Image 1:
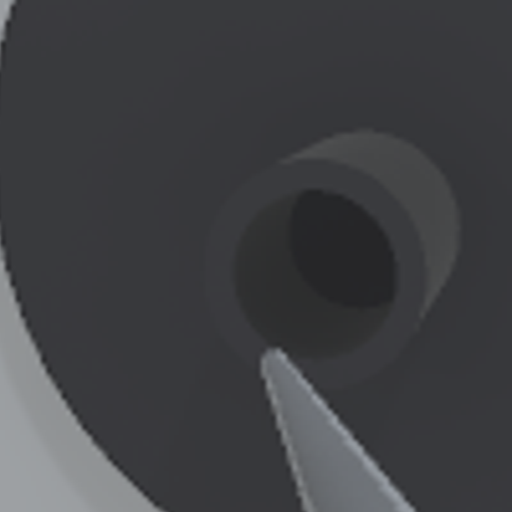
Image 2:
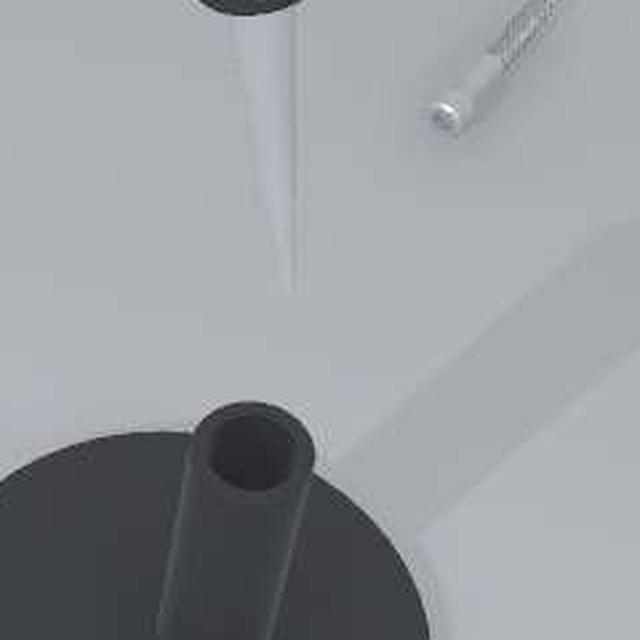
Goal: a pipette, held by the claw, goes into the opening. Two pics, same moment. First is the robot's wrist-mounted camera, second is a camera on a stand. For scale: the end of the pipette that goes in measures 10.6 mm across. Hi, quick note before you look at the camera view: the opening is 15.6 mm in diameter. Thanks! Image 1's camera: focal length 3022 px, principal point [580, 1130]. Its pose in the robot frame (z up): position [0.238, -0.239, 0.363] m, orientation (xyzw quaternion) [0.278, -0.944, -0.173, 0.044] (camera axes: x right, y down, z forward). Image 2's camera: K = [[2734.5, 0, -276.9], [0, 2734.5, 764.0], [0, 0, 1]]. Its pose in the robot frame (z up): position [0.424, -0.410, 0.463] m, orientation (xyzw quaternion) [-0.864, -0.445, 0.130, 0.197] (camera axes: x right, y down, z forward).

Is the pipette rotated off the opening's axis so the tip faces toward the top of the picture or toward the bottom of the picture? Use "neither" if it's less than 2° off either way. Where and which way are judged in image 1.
Up
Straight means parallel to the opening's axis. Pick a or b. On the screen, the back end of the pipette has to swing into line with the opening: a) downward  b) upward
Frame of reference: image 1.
b
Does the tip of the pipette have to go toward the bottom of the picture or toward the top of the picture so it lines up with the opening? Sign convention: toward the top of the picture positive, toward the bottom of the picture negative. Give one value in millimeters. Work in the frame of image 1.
3.3
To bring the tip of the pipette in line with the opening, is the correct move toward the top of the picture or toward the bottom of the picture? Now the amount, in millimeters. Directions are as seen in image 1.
3.3 mm up
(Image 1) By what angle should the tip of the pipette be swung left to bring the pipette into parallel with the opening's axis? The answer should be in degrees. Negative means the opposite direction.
-17
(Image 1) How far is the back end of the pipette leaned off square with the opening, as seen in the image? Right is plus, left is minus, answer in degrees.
17°
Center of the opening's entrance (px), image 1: [315, 275]
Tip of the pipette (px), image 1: [272, 361]
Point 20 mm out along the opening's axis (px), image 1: [293, 295]
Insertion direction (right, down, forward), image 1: [0.01, -0.35, 0.94]
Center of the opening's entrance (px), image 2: [252, 452]
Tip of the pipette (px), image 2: [288, 285]
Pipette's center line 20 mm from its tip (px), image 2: [277, 175]
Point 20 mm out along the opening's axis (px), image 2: [267, 385]
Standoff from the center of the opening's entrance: 42.6 mm
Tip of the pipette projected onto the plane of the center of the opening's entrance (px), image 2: [255, 437]
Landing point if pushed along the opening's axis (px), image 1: [320, 311]
